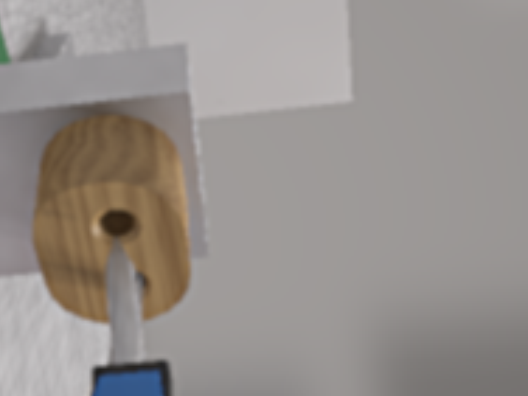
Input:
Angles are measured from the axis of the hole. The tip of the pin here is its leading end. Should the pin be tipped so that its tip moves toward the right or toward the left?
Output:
Its tip should move toward the right.

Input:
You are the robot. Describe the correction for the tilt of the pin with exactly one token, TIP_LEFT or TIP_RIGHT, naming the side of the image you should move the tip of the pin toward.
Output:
TIP_RIGHT

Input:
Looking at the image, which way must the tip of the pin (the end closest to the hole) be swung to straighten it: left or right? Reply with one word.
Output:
right
